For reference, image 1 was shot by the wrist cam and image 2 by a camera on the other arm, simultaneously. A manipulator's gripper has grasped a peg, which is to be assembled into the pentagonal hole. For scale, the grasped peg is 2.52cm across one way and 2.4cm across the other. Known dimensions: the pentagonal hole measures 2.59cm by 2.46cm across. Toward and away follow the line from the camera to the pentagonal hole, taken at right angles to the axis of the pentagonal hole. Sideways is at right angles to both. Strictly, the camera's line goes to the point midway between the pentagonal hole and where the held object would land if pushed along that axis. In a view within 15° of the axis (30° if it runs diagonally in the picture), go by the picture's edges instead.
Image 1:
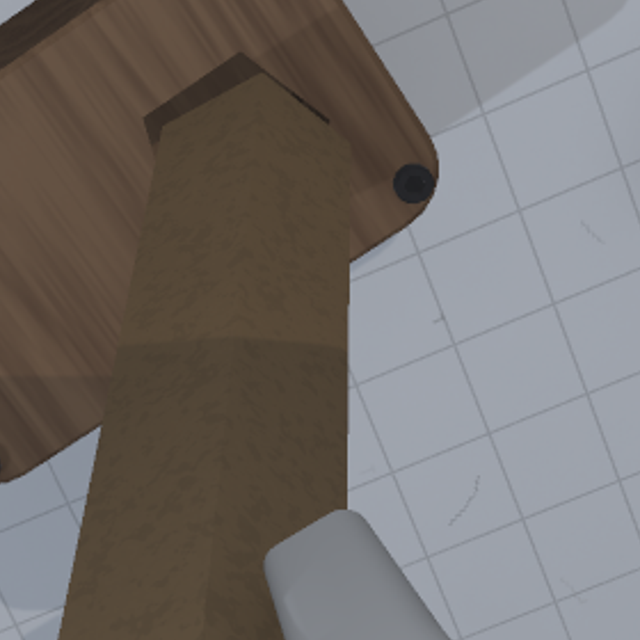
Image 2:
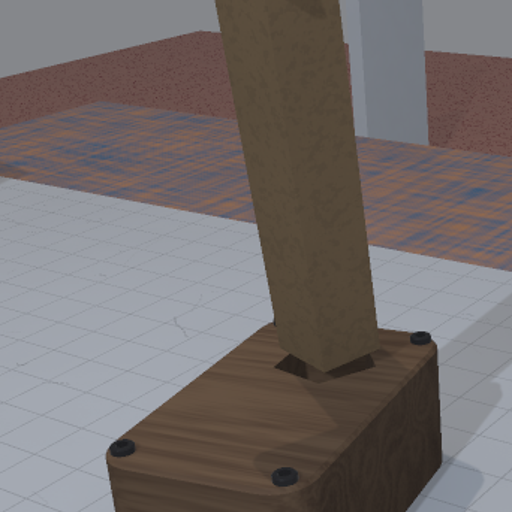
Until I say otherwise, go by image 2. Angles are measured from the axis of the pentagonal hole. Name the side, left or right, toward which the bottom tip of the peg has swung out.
right

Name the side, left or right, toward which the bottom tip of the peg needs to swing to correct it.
left

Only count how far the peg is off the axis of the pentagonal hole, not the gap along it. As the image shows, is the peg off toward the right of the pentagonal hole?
Yes

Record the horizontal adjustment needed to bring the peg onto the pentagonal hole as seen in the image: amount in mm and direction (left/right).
1.8 mm left

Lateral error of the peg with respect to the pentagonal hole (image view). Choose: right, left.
Right

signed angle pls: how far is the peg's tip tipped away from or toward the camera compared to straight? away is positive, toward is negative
+15.4°

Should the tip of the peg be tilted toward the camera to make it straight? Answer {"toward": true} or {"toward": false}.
{"toward": true}

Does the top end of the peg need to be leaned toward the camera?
No

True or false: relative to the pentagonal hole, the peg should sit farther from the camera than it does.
False
